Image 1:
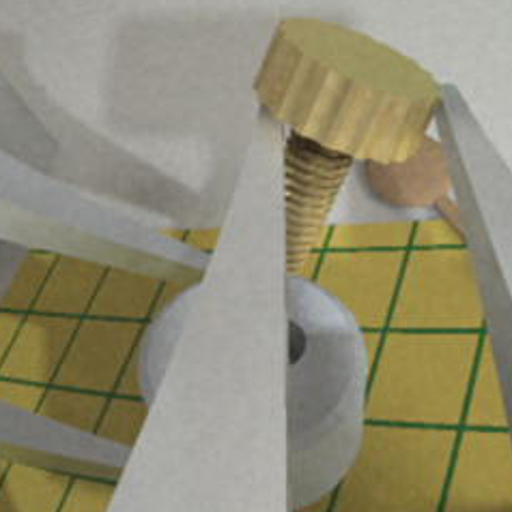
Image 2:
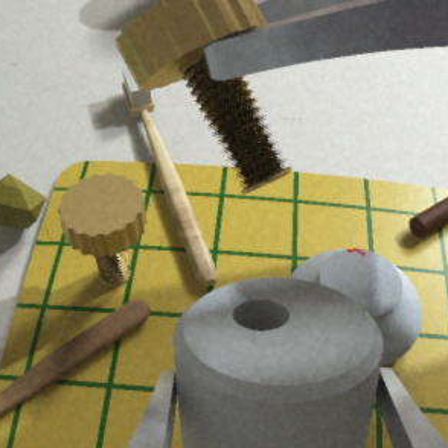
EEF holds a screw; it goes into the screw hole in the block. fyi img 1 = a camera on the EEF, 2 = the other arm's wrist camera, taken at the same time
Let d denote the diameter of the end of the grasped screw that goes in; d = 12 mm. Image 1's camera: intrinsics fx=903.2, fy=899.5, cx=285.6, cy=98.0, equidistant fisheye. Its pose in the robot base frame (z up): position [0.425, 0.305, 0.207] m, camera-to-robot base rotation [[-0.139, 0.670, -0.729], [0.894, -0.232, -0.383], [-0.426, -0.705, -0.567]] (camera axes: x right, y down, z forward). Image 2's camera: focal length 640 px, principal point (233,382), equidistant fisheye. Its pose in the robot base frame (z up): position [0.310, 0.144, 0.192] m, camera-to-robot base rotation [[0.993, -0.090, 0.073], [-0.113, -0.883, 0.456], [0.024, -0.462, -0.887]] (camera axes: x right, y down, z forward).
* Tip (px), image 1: (271,255)
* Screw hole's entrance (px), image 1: (275,342)
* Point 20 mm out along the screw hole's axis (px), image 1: (269,287)
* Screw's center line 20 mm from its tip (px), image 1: (314,160)
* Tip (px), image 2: (267,182)
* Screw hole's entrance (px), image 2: (261,314)
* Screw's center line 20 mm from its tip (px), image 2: (223,95)
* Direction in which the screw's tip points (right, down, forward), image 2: [0.44, 0.85, 0.30]
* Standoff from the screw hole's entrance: 31.4 mm
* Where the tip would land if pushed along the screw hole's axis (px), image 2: (264,311)
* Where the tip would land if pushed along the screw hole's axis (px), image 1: (279,347)

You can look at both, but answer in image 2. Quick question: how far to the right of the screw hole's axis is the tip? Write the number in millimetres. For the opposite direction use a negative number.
0.9

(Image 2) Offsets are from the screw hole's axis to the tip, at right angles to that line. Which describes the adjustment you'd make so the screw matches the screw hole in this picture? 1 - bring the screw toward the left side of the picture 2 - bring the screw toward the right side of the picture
1

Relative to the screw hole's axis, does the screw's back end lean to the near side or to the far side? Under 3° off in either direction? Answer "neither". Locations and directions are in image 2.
Far side

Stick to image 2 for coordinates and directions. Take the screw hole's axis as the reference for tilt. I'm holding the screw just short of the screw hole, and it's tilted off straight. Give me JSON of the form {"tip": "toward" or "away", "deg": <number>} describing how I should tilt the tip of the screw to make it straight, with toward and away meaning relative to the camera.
{"tip": "away", "deg": 18}

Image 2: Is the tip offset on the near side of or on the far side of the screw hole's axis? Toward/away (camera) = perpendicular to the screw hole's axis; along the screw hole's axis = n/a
Far side

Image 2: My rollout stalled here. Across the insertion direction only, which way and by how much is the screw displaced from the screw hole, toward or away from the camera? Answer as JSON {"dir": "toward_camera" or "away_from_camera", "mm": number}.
{"dir": "away_from_camera", "mm": 1.3}

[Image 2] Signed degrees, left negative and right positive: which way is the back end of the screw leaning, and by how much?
-27°

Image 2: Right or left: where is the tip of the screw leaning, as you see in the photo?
right
